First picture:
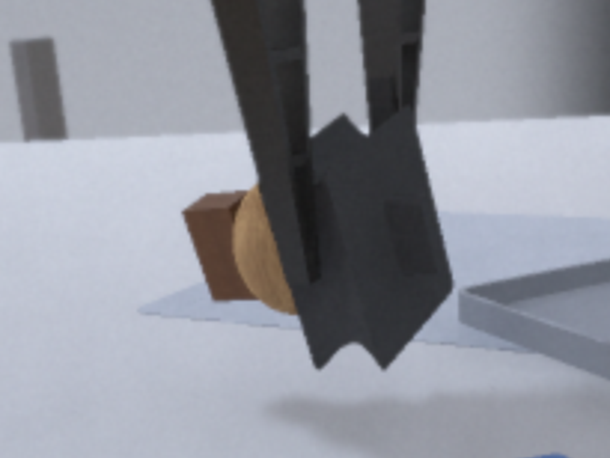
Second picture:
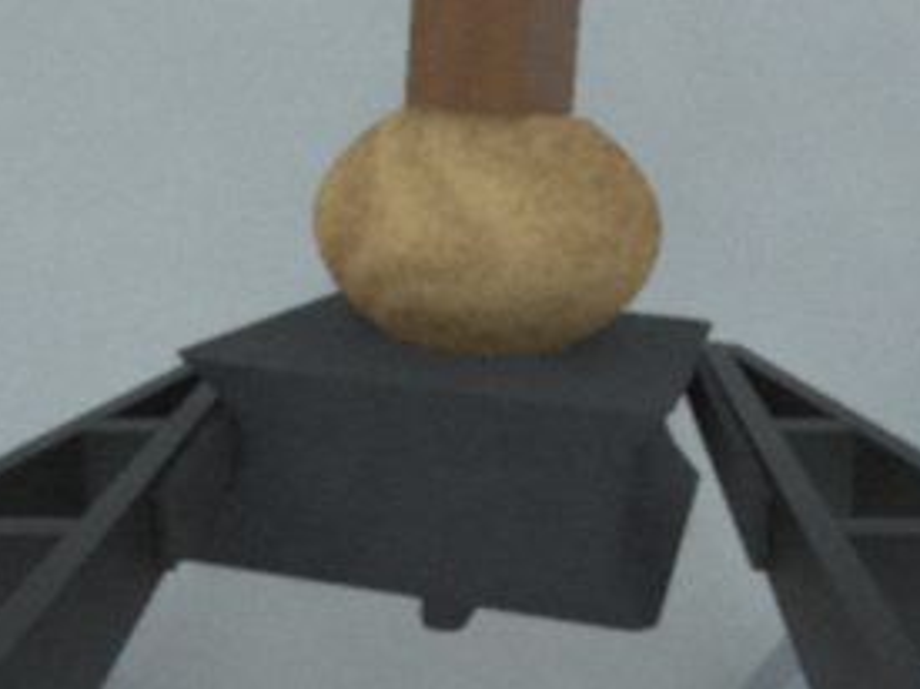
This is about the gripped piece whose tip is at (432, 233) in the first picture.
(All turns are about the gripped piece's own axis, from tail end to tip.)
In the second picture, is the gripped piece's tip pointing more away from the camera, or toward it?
away
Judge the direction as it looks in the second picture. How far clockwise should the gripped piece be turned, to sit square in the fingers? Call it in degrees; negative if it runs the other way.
-13
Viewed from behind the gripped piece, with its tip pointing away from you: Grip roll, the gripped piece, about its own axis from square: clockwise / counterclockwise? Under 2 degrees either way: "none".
clockwise
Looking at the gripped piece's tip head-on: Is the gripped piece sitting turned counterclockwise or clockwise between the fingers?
counterclockwise
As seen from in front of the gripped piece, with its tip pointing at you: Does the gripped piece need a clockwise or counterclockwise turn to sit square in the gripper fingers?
clockwise
